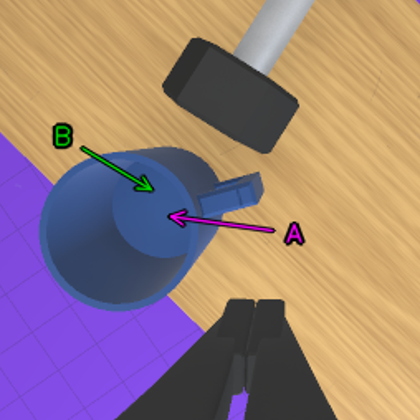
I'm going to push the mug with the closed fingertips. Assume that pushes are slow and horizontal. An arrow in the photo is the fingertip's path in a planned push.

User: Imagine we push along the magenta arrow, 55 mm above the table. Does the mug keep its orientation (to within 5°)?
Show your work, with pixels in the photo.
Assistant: The push goes from (272, 230) to (171, 216).
In the photo, it goes mostly left.
The center of mass is at (160, 211). Projected to the push's height, it's at (154, 214).
The push's line passes through the center of mass.
Pushing left, through the center of mass, slides it with almost no turn.
Answer: Yes
